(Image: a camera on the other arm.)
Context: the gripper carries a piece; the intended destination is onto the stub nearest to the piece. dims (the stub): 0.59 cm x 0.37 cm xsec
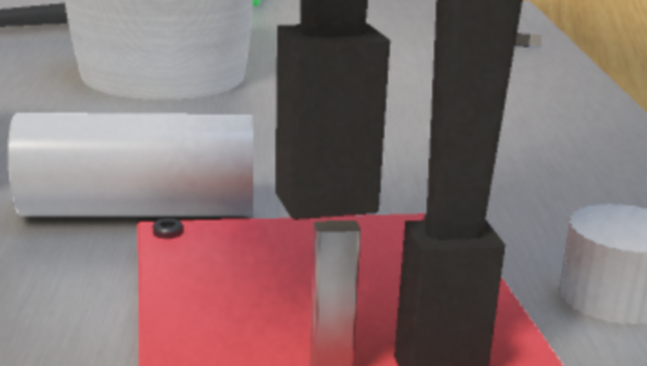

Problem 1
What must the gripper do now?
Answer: Twist the piece 6.5° clockwise, as seen from its top. Move the piece 1.6 mm right and 0.6 mm toward the camera. Then slide it straight on.
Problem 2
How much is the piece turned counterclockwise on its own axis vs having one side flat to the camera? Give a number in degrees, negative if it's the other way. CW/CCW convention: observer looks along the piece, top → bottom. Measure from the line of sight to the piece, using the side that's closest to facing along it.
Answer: 16.9
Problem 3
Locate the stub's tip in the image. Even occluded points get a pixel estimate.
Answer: [337, 226]
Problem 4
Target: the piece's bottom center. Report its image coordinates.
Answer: [326, 203]
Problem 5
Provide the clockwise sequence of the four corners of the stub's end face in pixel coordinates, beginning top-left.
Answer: [313, 221], [356, 219], [362, 231], [317, 232]
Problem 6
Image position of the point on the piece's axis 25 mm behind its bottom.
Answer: [333, 8]
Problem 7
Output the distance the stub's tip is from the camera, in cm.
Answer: 13.2 cm
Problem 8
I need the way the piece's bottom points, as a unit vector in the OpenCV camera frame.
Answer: [-0.04, 0.88, 0.48]
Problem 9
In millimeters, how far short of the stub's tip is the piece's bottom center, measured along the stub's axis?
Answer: 3.0 mm
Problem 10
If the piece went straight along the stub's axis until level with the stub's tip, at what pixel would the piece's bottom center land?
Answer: [325, 223]
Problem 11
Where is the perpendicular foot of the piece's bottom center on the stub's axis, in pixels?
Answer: [338, 205]
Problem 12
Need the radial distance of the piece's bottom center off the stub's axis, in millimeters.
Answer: 1.7 mm
